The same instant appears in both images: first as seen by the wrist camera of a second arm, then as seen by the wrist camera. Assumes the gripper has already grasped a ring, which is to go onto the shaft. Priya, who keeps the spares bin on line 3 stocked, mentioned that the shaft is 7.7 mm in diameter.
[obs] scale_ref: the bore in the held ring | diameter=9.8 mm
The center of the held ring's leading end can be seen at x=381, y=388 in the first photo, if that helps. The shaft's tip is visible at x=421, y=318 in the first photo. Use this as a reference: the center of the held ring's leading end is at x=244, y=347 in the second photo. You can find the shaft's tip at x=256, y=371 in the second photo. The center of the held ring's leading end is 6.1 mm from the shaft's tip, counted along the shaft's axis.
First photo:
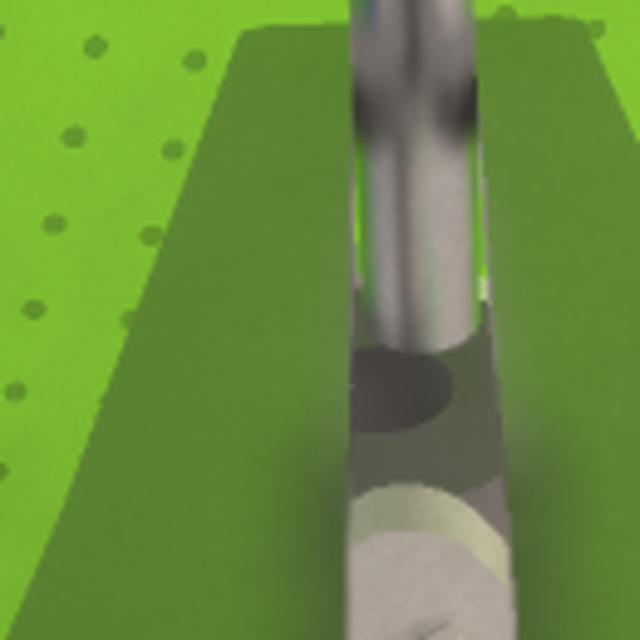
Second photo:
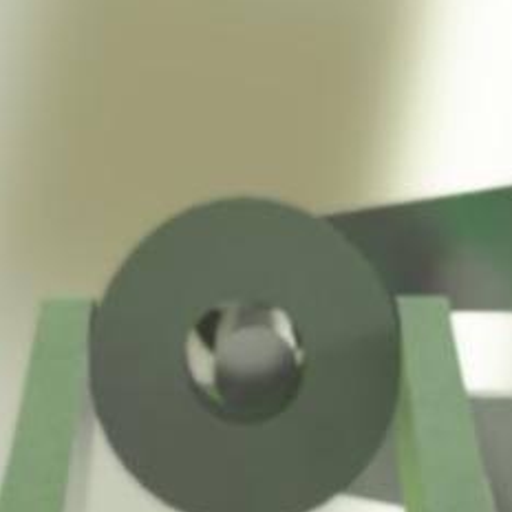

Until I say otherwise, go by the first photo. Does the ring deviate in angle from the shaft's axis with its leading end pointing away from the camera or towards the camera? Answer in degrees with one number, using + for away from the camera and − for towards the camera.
0.0

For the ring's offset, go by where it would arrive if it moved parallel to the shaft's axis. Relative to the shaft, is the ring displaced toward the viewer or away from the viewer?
Away from the viewer

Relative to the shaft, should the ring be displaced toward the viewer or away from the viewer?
Toward the viewer

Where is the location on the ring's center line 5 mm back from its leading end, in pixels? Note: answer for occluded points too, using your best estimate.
x=383, y=448

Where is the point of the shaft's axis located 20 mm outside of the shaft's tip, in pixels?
x=429, y=560

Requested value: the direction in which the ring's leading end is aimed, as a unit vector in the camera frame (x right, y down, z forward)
[-0.01, -0.91, -0.42]

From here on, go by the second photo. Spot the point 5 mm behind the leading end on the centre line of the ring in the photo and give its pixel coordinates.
x=244, y=356

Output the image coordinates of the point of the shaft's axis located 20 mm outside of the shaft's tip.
x=257, y=411

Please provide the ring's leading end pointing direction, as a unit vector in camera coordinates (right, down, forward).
[0.00, 0.17, 0.99]

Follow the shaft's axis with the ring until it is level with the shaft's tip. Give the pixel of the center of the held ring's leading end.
x=244, y=338

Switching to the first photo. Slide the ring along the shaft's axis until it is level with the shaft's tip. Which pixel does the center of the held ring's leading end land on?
x=378, y=311
